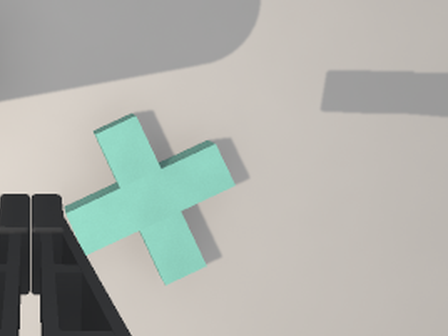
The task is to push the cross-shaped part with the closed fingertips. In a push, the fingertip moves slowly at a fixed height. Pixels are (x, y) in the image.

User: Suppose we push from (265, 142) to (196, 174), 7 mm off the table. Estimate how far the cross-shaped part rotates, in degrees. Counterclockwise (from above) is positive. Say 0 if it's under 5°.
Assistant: 0
